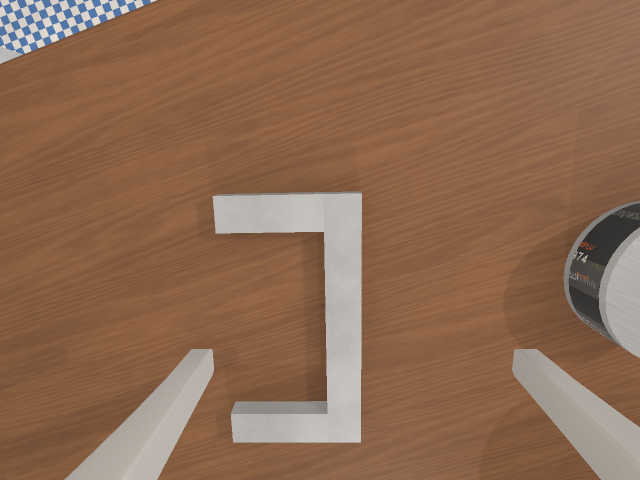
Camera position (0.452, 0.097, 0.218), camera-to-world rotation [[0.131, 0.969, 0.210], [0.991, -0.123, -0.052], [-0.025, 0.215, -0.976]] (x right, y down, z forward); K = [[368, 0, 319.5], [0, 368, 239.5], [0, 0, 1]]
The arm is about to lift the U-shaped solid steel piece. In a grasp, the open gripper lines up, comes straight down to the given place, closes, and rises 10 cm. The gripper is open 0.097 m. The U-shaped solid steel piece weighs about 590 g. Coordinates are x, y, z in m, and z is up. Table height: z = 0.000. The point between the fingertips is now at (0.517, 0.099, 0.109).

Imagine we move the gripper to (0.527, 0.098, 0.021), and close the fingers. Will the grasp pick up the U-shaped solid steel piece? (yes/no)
no

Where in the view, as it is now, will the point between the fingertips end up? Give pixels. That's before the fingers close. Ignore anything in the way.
(348, 292)
